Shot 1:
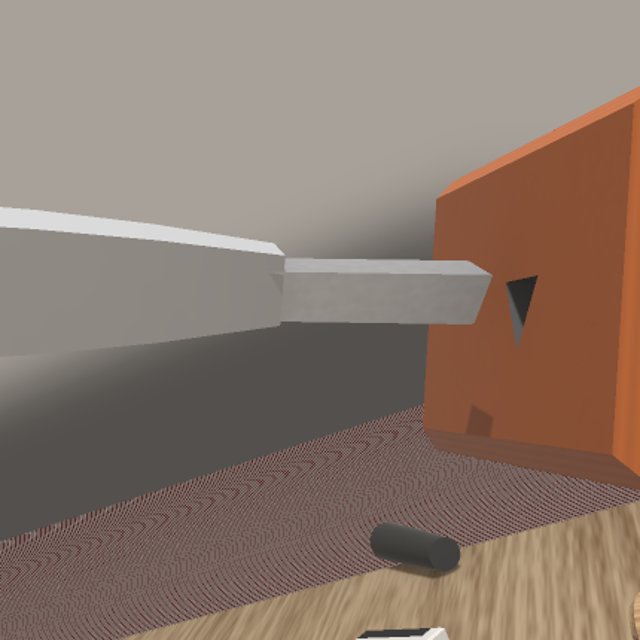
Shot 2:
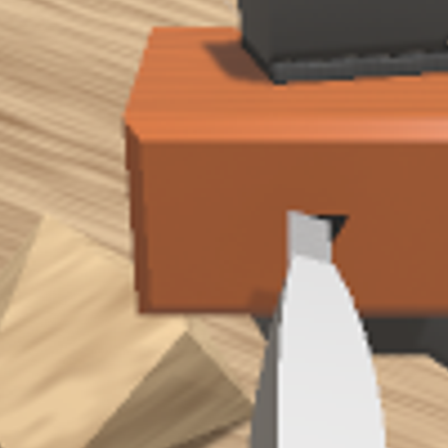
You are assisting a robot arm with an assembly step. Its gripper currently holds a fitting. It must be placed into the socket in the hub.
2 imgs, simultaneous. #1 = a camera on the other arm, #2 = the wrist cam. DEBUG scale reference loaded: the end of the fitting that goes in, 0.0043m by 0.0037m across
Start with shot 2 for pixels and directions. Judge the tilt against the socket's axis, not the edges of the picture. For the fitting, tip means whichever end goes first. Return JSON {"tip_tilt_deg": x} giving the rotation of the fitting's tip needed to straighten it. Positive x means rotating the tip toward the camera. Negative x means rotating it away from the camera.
{"tip_tilt_deg": -3}

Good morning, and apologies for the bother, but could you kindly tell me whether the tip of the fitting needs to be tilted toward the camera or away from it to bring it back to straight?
Away

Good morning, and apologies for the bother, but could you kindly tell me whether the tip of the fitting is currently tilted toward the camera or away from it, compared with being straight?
Toward

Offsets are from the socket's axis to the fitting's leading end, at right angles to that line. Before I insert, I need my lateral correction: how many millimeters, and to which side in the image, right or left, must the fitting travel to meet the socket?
2.0 mm, right

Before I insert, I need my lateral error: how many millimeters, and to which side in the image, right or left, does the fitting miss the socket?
2.0 mm, left

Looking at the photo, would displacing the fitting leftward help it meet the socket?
No

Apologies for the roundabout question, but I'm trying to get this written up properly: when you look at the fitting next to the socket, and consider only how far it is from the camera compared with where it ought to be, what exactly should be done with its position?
Move it farther from the camera

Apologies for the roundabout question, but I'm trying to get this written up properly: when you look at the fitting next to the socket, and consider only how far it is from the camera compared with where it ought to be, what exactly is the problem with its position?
It's too close to the camera

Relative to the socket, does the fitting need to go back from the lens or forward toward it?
Back from the lens, 1.1 mm.

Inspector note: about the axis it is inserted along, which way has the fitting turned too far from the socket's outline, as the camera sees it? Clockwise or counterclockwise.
clockwise

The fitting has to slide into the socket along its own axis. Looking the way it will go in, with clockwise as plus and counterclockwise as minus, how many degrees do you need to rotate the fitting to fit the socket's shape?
-17°

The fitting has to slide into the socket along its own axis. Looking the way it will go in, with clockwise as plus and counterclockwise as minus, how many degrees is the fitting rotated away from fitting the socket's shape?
+17°
